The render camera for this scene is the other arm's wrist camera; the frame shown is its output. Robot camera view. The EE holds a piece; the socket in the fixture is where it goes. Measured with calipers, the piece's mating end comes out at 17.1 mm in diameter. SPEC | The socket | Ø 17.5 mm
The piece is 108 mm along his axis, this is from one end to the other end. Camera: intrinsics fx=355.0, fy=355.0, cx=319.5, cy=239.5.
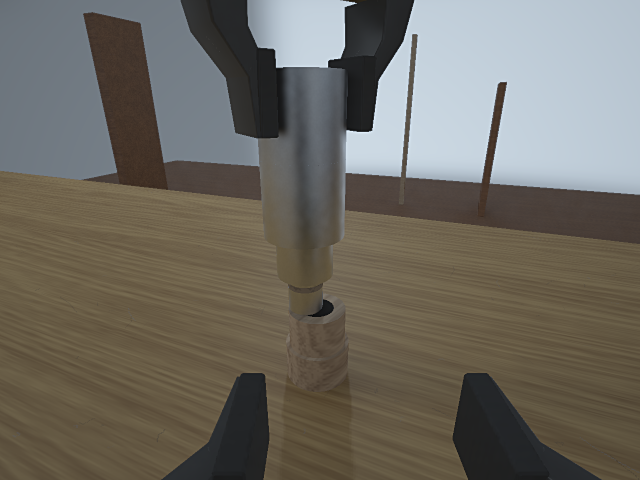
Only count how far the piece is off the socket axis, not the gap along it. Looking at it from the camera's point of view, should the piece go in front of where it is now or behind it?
behind
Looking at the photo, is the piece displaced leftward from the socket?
Yes
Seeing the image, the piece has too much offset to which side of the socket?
The left
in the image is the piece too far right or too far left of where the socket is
too far left
